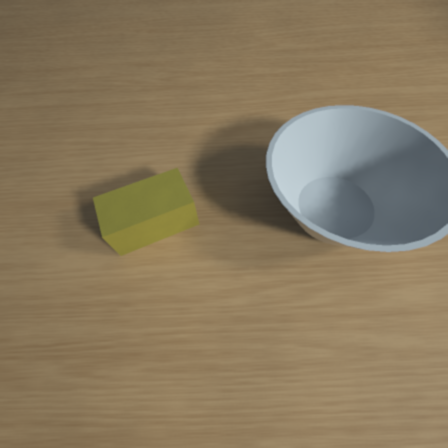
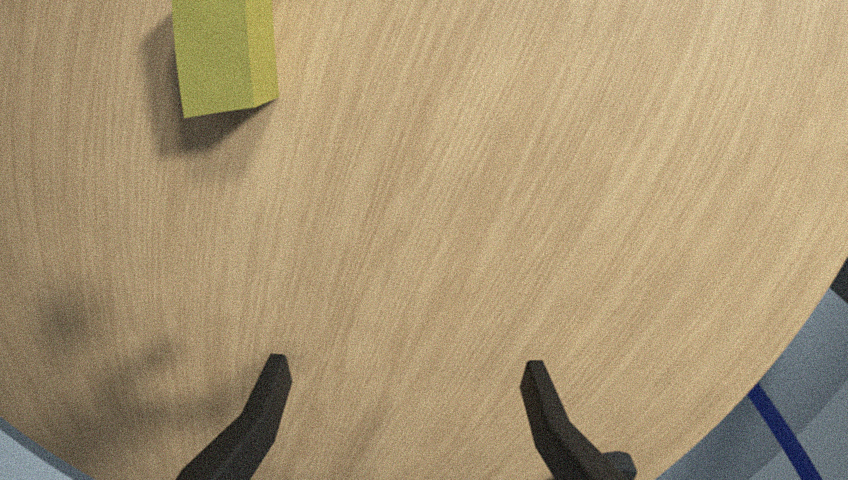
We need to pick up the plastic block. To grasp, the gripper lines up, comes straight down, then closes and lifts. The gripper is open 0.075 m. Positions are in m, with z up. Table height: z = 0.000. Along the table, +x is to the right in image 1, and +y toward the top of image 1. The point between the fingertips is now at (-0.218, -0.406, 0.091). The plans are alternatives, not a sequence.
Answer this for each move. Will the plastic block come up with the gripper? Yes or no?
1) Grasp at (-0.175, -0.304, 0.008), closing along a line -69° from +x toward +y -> Yes
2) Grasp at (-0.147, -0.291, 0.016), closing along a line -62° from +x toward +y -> Yes
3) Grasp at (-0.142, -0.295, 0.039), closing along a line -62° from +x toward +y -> No
